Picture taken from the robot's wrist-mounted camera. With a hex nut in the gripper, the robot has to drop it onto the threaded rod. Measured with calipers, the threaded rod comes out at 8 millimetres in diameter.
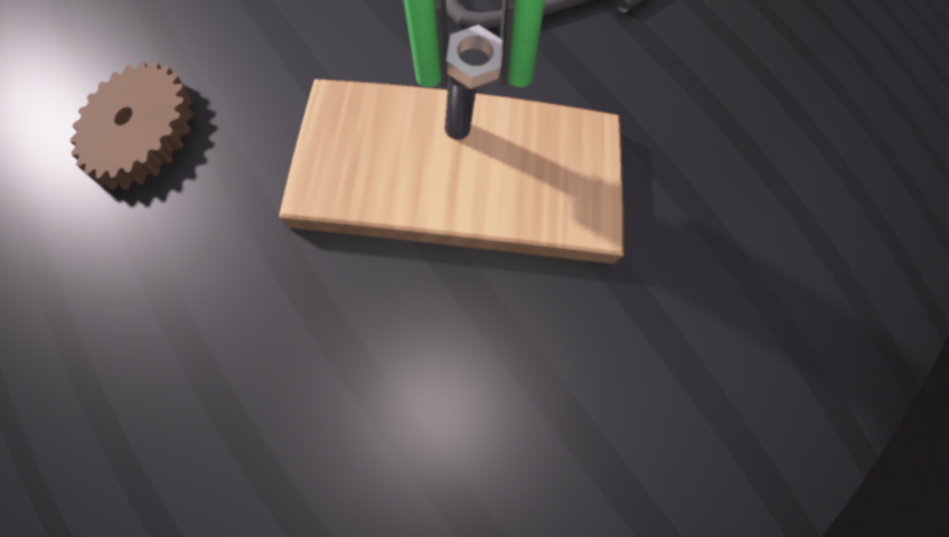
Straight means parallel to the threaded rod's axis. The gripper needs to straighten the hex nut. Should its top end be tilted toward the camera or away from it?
away

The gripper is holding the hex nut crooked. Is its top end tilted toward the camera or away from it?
toward

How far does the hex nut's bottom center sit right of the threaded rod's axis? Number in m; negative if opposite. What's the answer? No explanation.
+0.002

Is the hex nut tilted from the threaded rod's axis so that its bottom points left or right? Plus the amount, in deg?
Right, 1 deg

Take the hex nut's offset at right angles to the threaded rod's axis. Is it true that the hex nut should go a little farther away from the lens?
No

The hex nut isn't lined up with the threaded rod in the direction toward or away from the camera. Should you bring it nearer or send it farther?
Nearer
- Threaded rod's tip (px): [463, 76]
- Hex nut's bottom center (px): [473, 63]
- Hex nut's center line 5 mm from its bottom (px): [474, 53]
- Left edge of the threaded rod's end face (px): [448, 74]
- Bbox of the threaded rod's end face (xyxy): [448, 65, 478, 88]
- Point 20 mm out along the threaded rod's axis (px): [470, 24]
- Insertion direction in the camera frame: [-0.09, 0.28, 0.95]
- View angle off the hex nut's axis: 28 deg
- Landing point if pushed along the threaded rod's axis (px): [472, 73]
